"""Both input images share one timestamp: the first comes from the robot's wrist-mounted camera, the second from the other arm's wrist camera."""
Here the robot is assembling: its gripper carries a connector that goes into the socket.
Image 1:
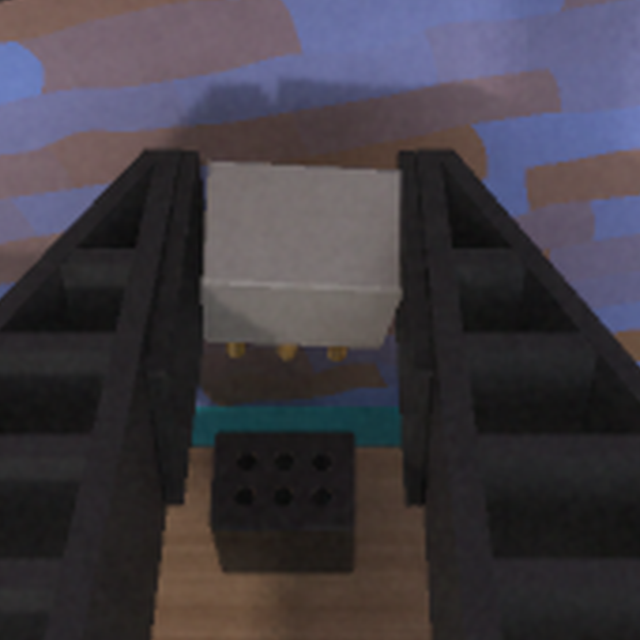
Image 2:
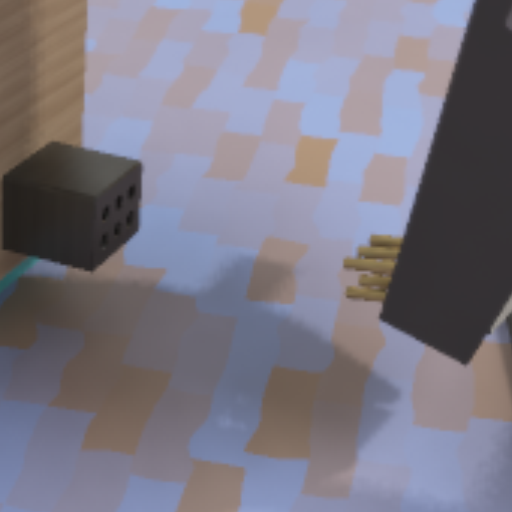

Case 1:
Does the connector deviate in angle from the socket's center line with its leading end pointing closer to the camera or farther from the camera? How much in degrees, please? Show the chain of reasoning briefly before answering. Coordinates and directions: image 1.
Leading end at (287, 326)
20 mm back along its center line: (300, 248)
If it were straight, that would be at (278, 210)
The difference has a component of 36.9 px closer to the camera
At about 9.42 px/mm, that's 36.9 / 9.42 = 3.9 mm
Its tail end leans asin(3.9 / 20) = 11° that way, so its leading end points farther from the camera
So: farther, 11°
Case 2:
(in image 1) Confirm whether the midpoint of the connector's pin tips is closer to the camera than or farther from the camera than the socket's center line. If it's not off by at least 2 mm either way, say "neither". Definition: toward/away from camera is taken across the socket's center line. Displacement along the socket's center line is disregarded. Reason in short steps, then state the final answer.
Image 1: leading end at (287, 326), socket at (283, 478)
Image 2: leading end at (360, 265), socket at (118, 216)
Let g be the gap along the axis, d the offset away from image 1's camera, and s the offset to the right in image 1
s ≈ 1.8 mm
In image 1 it looks 15.0 mm out along the axis: 0.4 g + 0.92 d - 0.01 s = 15.0
In image 2 it looks 40.0 mm out along the axis: 0.93 g + 0.2 d - 0.31 s = 40.0
Solving: g = 44.2 mm, d = -2.9 mm
So: closer
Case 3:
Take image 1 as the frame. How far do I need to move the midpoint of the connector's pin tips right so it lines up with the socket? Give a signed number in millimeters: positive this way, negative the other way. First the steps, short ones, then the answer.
Leading end at (287, 326), socket at (283, 478)
Gap along the axis ≈ 44.3 mm
Pushed straight in, it lands at (299, 496)
Its miss has a component of 13.9 px right
Scale that way ≈ 7.52 px/mm
Offset = 13.9 / 7.52 = 1.8 mm
So: -1.8
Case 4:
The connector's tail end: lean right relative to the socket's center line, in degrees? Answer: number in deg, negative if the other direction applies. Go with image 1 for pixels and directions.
+4
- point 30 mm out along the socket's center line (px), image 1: (273, 371)
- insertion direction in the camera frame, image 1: [0.00, 0.55, 0.83]
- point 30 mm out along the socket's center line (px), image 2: (280, 255)
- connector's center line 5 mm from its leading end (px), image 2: (388, 268)
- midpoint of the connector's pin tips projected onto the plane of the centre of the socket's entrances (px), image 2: (113, 207)
